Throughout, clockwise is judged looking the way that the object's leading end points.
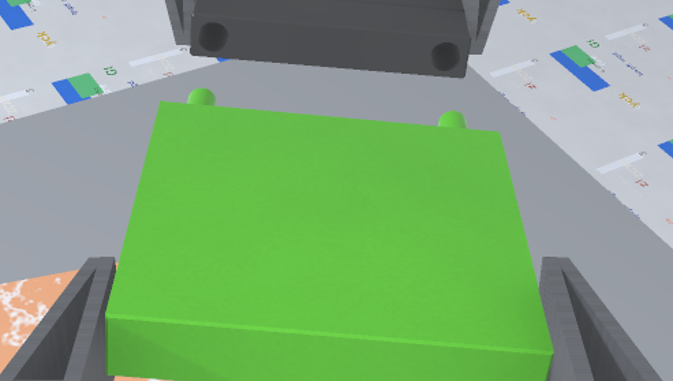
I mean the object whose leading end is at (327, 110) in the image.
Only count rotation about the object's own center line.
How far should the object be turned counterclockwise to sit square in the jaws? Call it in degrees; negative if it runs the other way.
6
